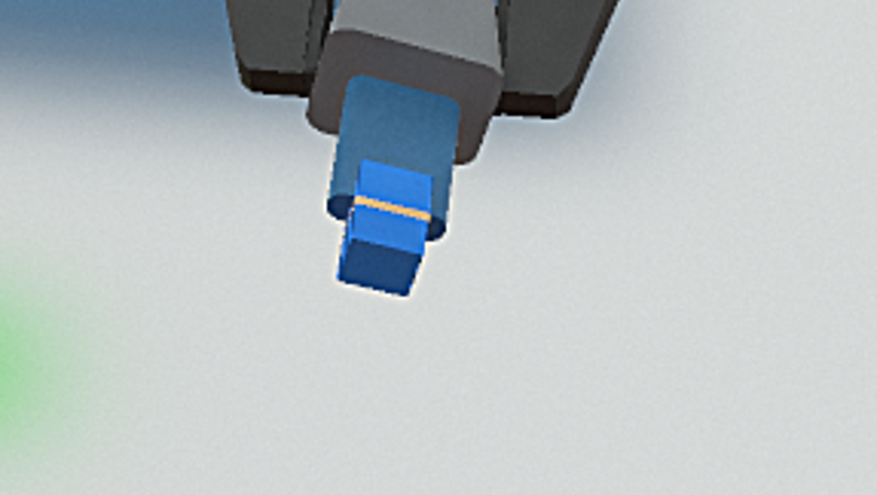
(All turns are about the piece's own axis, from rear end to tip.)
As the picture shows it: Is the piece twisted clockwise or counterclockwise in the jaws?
Clockwise
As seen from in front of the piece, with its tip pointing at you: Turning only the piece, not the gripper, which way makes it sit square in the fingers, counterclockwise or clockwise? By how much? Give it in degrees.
Counterclockwise, 14°
